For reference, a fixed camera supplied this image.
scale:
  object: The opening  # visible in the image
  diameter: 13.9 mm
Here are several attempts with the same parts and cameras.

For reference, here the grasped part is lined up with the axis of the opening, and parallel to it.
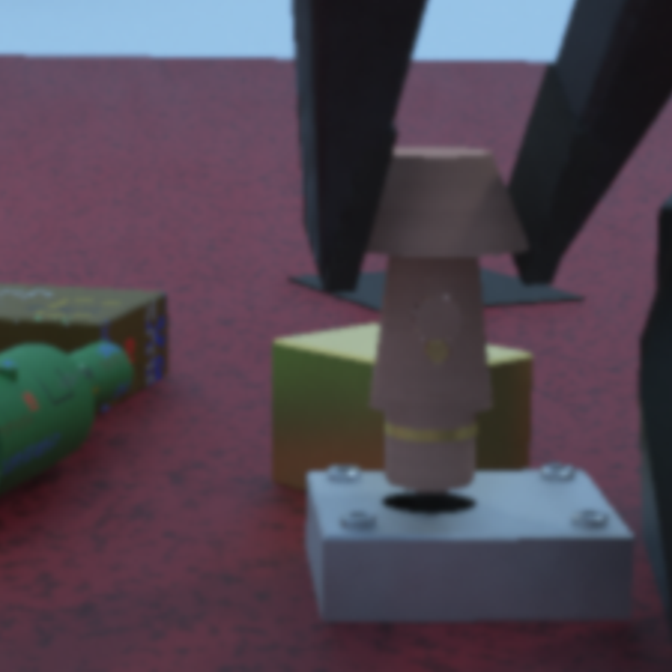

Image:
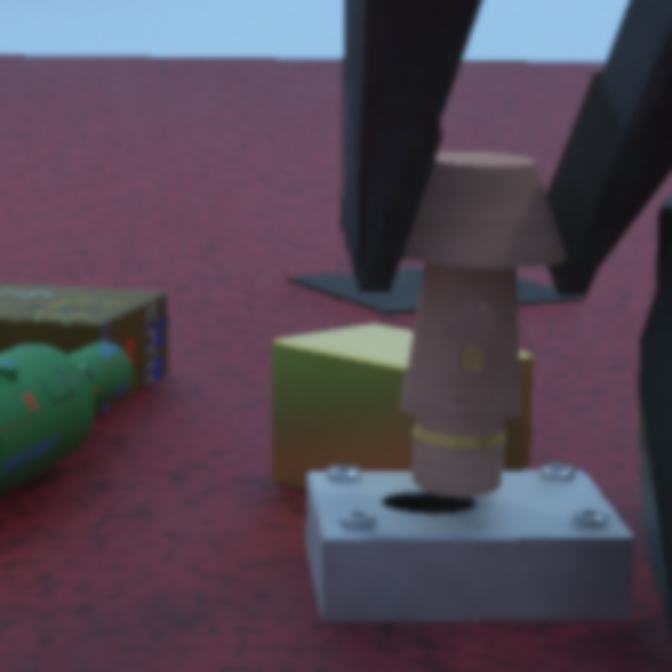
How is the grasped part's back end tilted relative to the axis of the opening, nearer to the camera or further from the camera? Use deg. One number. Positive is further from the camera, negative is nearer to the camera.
-3
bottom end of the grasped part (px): [456, 484]
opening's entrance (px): [428, 502]

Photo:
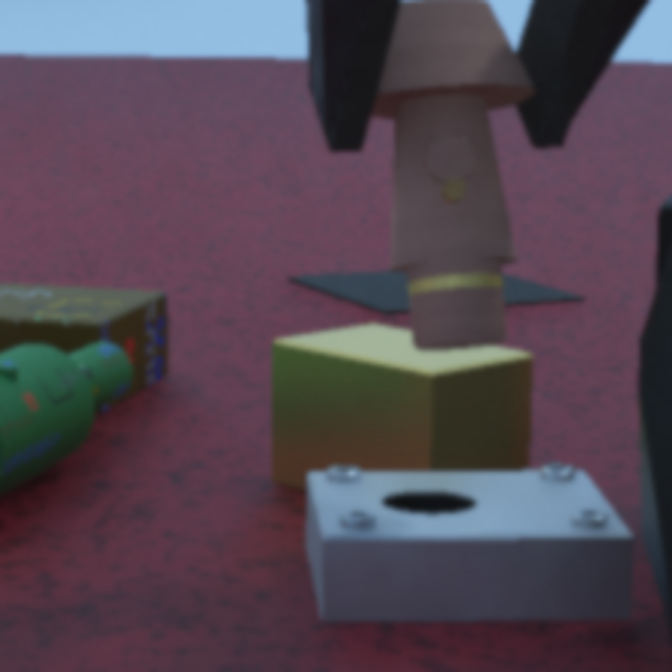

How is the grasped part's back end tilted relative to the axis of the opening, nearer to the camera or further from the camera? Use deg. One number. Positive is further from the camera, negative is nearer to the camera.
16
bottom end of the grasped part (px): [460, 345]
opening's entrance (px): [428, 502]

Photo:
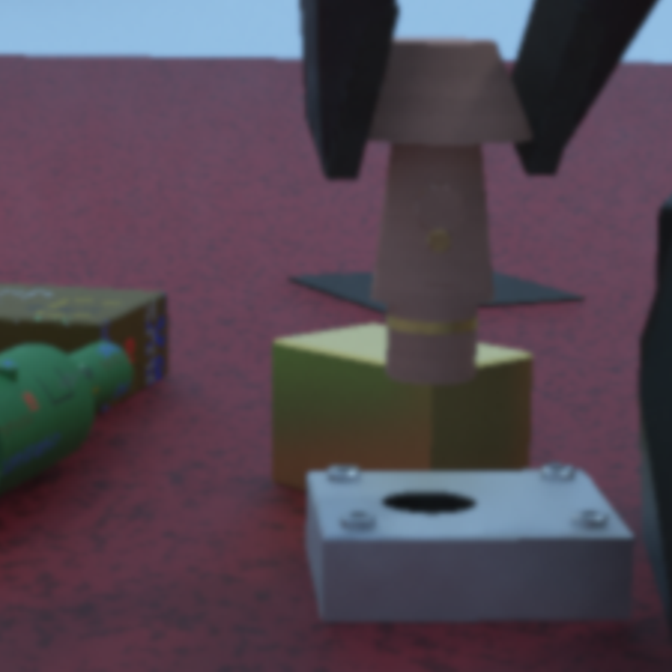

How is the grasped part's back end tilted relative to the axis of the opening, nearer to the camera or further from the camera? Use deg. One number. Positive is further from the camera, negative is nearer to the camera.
-1
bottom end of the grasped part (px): [430, 375]
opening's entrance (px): [428, 502]

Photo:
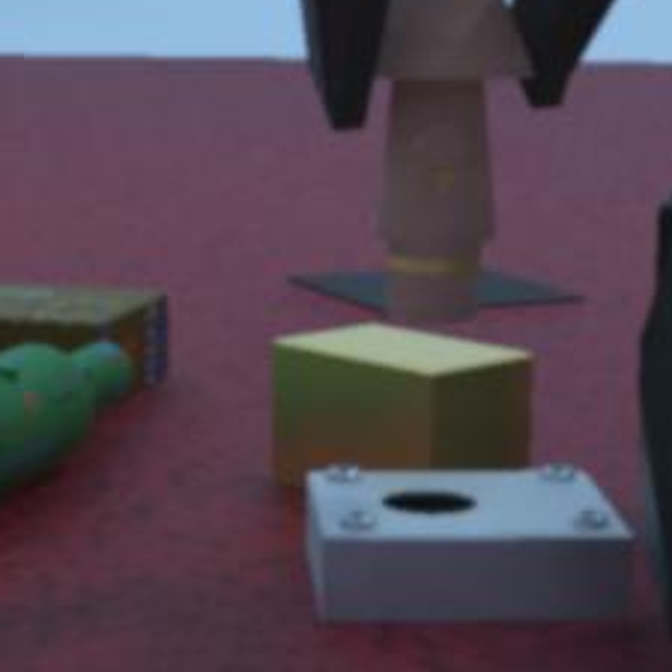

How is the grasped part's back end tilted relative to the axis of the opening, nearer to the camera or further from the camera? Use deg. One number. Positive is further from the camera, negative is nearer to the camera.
0
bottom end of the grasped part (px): [432, 316]
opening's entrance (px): [428, 502]

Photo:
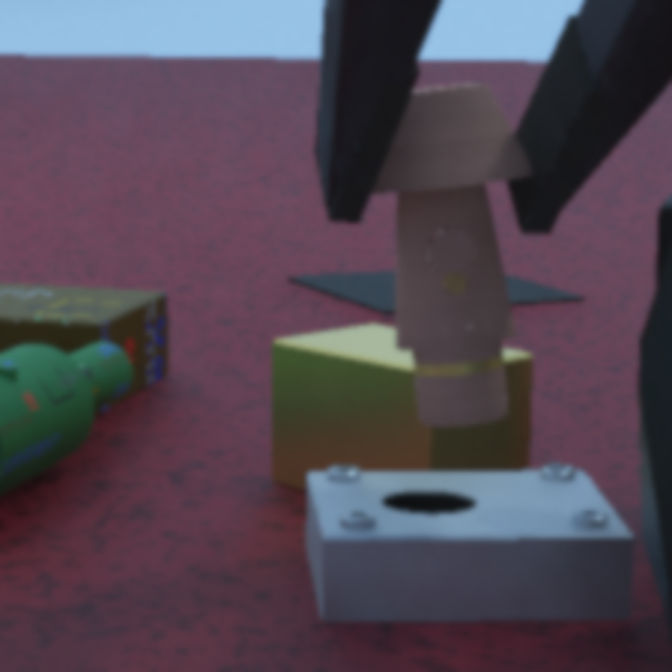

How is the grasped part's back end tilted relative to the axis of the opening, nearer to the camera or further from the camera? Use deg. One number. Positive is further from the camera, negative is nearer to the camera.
2
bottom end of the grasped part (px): [464, 417]
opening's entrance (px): [428, 502]

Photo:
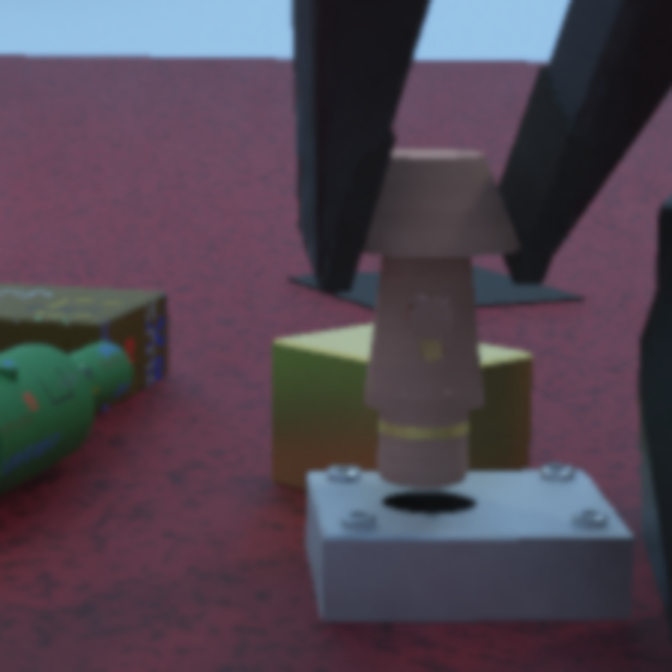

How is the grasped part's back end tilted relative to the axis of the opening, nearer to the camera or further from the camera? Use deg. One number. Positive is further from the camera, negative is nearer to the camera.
0
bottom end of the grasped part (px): [422, 478]
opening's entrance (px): [428, 502]

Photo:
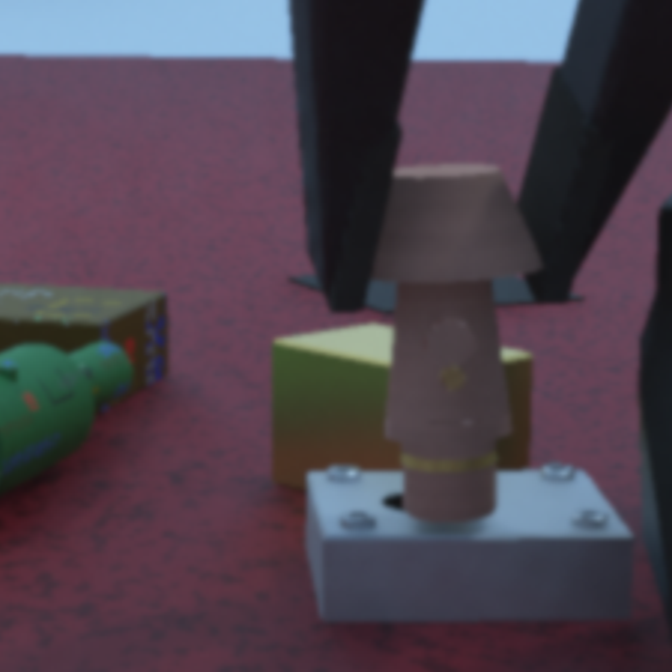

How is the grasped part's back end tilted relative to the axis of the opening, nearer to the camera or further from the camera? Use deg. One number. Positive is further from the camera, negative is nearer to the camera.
-1
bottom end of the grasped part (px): [450, 510]
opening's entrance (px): [428, 502]
